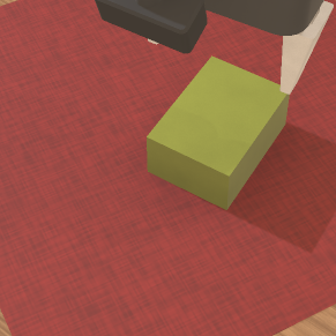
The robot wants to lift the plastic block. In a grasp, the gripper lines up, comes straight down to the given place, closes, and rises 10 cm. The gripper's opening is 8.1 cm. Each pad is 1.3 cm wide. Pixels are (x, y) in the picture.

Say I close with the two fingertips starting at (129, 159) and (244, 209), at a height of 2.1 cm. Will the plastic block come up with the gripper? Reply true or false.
false
